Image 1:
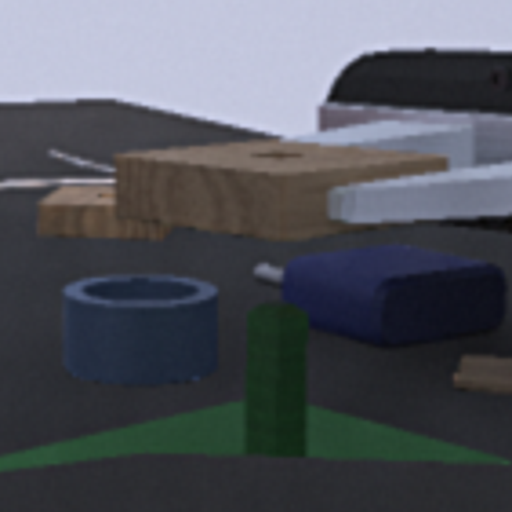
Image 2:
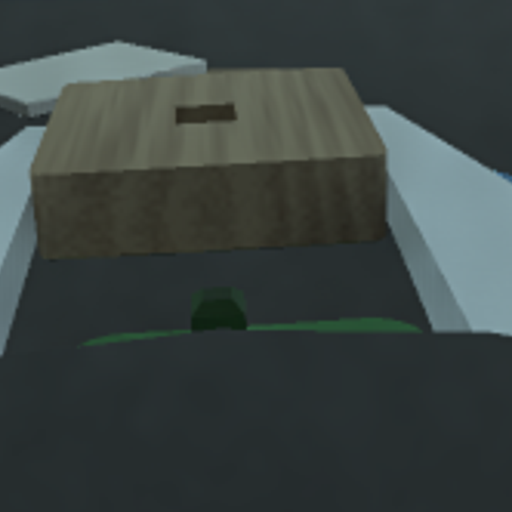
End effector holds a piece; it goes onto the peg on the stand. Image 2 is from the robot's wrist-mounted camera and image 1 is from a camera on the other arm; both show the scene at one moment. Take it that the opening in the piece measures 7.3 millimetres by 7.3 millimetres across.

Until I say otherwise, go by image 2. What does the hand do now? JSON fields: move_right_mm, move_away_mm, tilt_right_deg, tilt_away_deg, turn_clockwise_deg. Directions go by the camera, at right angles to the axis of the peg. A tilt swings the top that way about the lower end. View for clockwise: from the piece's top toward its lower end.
{"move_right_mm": 0.0, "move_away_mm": 0.0, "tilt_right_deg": -1, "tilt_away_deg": 1, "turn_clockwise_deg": 1}
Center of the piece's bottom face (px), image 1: (278, 217)
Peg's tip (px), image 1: (277, 303)
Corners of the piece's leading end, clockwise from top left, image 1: (108, 215), (274, 196), (451, 218), (282, 243)
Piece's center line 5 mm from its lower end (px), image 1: (278, 185)
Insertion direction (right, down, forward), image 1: [0.01, 0.99, 0.15]
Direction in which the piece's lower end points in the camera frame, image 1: [0.01, 0.99, 0.13]
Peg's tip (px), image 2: (217, 293)
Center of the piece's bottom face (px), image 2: (209, 190)
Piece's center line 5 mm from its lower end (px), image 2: (207, 151)
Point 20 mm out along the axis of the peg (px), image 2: (206, 142)
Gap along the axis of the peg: 13.8 mm
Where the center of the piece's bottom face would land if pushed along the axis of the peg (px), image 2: (217, 293)
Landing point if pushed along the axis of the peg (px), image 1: (277, 303)
